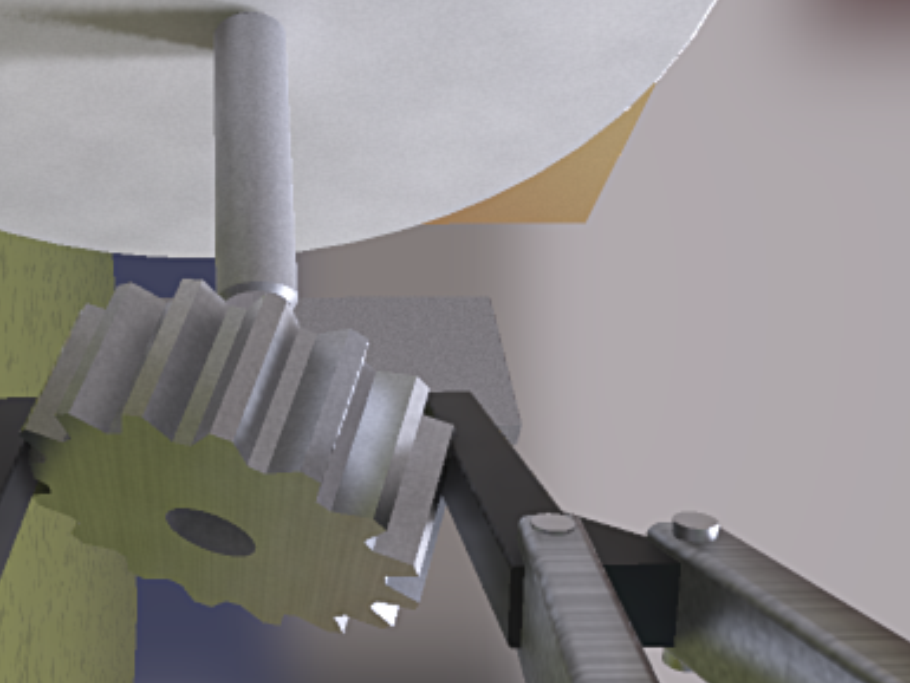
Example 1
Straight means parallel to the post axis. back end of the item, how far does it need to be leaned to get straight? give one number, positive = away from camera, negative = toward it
+6°
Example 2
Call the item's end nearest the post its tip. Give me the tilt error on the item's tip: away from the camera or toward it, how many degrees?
Away from the camera, 6°
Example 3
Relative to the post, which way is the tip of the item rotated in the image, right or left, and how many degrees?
Right, 20 degrees
